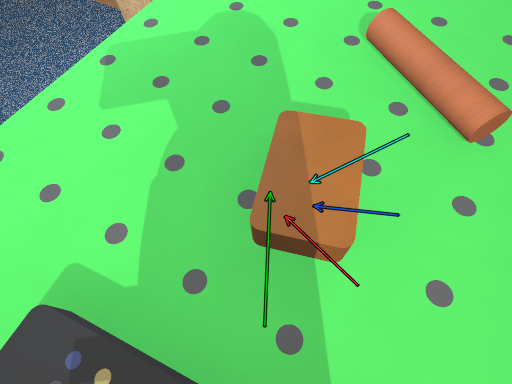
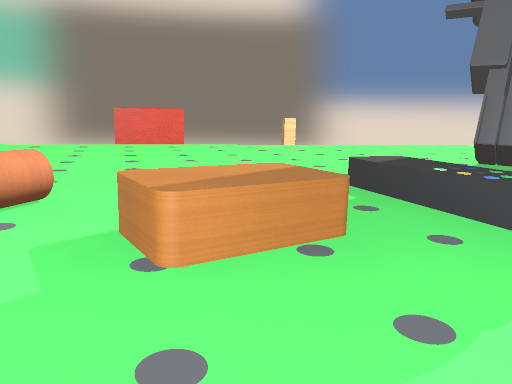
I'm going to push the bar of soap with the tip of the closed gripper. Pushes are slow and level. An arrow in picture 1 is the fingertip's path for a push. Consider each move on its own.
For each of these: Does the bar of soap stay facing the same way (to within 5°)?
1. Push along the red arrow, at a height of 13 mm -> No
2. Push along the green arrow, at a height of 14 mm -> No
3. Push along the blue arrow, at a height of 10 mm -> No
